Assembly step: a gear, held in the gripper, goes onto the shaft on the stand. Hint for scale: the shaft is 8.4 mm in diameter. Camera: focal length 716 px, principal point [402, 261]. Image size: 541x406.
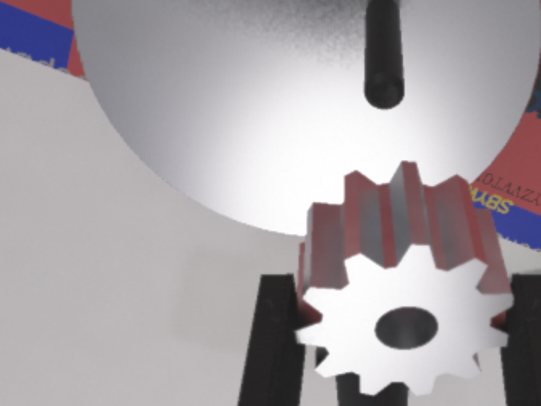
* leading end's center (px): [397, 241]
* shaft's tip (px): [384, 94]
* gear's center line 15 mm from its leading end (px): [404, 309]
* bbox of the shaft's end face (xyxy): [370, 81, 398, 107]
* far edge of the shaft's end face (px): [384, 107]
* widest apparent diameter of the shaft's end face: 28 px
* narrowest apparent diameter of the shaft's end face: 25 px
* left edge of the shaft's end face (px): [370, 95]
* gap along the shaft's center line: 0.0436 m
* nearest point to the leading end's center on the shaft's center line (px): [387, 228]
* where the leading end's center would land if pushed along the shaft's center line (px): [392, 106]

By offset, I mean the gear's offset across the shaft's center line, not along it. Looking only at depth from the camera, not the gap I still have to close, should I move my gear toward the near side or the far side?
Toward the near side.

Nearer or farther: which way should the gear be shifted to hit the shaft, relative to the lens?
Nearer

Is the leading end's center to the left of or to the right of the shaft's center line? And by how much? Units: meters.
right, 0.0016 m

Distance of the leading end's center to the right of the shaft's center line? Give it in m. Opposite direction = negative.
0.0016

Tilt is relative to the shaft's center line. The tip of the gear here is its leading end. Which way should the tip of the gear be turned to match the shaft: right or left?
Right

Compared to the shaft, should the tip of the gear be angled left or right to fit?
Right.
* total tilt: 3°
